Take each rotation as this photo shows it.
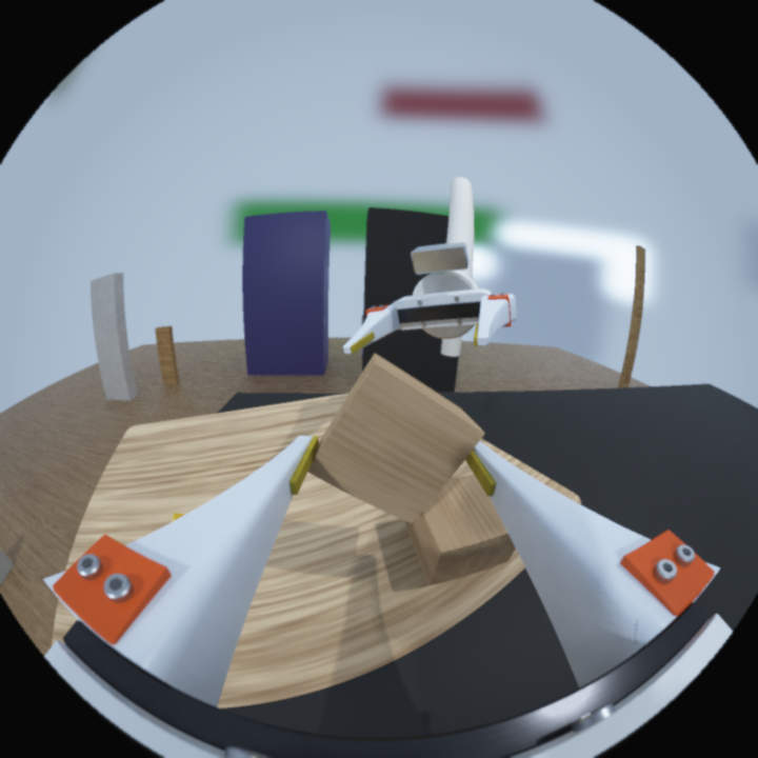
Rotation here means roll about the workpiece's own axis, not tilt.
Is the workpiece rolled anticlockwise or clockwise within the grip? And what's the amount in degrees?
31° clockwise

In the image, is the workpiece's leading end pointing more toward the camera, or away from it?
Away

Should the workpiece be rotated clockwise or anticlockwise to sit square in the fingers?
Anticlockwise
